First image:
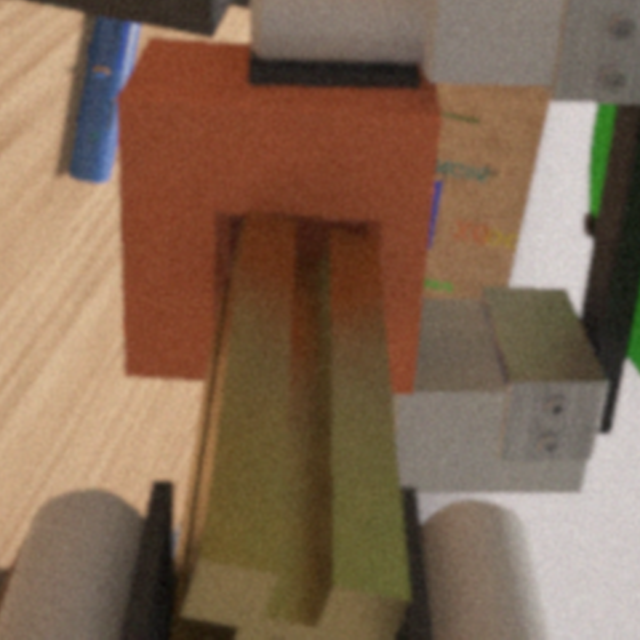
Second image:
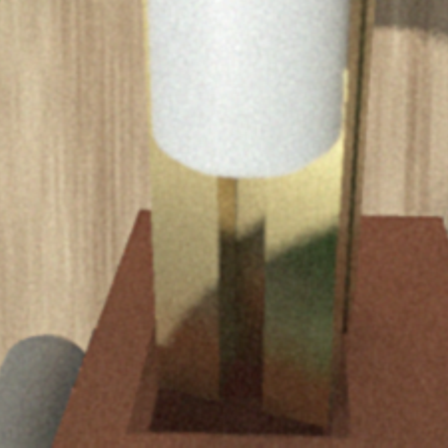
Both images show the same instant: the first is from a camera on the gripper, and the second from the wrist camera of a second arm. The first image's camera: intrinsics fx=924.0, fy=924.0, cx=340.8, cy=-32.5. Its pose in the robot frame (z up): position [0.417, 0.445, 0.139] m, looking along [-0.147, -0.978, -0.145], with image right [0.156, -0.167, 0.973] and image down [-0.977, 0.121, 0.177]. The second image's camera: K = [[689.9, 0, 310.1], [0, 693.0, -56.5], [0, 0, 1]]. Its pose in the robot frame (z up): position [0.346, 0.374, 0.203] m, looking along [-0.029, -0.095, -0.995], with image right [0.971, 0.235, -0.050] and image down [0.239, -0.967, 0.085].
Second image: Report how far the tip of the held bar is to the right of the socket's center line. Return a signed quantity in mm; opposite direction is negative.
2
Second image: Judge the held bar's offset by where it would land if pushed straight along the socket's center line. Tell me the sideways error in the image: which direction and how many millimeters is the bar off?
Right, 2 mm
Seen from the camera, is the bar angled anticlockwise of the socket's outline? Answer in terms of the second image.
No
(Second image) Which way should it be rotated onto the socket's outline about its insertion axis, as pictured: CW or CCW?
CCW
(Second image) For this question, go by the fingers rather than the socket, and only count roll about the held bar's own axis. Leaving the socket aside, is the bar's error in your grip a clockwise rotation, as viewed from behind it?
Yes
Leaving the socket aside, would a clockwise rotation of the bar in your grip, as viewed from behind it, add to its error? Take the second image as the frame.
Yes
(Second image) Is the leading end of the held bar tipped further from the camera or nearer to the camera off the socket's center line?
Further
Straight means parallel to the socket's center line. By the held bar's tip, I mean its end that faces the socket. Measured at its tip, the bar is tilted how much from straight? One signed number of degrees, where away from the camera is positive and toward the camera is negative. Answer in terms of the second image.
+2.3°
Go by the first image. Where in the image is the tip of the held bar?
x=295, y=279
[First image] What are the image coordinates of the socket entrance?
x=295, y=284
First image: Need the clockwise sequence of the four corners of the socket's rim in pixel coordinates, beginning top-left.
x=227, y=222, x=367, y=230, x=359, y=343, x=225, y=335
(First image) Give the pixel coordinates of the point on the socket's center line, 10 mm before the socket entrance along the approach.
x=290, y=330
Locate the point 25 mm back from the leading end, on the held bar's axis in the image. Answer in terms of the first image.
x=289, y=409
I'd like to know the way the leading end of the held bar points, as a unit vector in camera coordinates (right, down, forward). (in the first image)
[-0.02, -0.34, 0.94]
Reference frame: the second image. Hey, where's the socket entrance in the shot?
x=247, y=344
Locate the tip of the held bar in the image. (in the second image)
x=265, y=334
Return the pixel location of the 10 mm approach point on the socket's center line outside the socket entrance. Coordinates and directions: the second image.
x=248, y=277
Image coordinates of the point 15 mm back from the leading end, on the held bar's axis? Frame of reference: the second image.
x=267, y=236
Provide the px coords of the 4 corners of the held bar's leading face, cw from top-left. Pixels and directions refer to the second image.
x=218, y=263, x=356, y=291, x=327, y=427, x=158, y=386
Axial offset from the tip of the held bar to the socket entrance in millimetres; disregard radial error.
2 mm
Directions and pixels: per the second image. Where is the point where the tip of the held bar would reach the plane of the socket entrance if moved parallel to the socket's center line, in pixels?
x=265, y=345
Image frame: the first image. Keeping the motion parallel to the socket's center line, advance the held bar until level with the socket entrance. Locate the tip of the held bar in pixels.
x=296, y=272
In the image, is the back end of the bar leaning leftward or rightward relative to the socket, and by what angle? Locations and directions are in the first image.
Rightward, 2.3°
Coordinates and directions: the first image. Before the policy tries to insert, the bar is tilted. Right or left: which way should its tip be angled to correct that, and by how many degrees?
Right, 2.3 degrees
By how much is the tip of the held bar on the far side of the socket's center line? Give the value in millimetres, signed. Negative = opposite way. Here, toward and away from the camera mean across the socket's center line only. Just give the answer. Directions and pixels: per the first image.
-2
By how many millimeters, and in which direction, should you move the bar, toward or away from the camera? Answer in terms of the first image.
2 mm away from the camera
